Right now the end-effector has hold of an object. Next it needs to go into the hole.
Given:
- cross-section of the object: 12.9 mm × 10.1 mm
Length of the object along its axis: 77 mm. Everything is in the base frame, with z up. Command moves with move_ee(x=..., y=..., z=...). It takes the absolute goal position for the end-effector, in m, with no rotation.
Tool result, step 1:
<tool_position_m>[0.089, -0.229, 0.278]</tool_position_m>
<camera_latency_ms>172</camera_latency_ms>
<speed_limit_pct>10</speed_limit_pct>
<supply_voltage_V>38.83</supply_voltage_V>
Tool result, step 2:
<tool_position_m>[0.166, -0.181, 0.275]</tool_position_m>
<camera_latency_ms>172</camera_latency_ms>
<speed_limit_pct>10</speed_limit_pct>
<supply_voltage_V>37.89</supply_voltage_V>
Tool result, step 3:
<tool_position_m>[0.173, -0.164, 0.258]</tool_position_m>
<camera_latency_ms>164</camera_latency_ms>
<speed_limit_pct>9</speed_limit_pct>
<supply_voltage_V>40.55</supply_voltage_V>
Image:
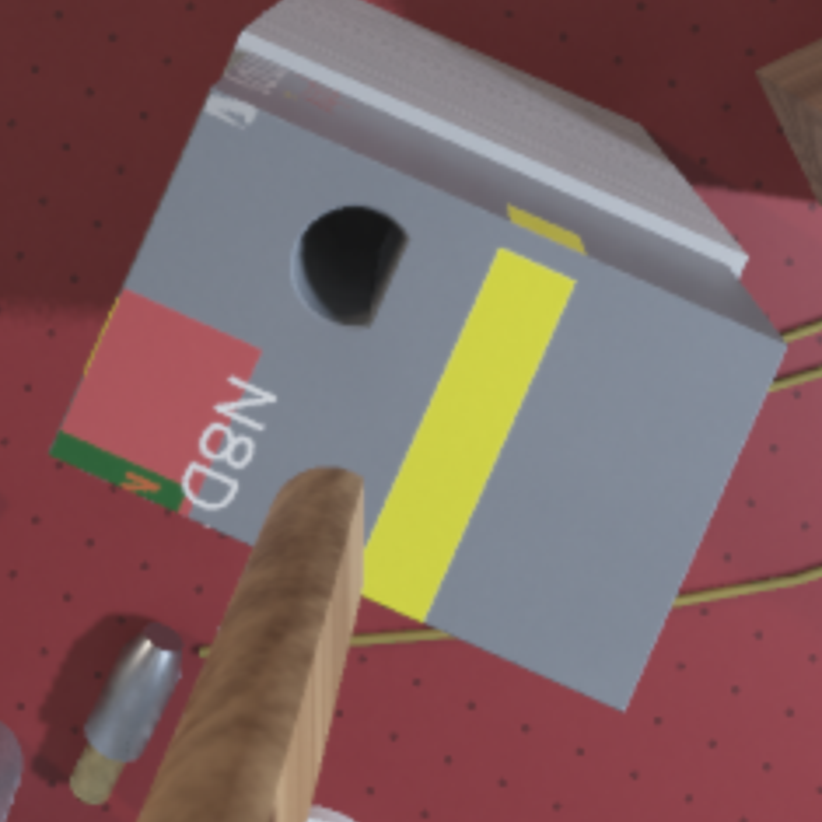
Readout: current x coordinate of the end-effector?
0.173
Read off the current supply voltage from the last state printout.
40.55 V
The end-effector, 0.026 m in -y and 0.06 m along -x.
move_ee(x=0.113, y=-0.190, z=0.258)
